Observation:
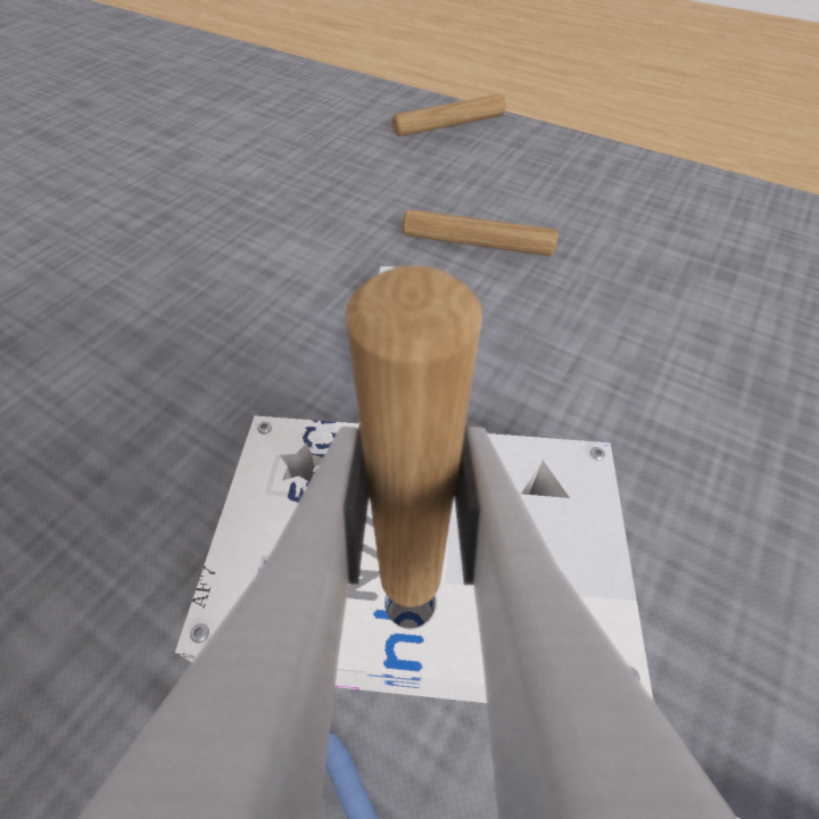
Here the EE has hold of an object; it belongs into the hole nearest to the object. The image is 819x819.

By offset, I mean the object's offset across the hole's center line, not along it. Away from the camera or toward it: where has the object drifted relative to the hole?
Toward it
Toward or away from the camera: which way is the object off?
Toward the camera
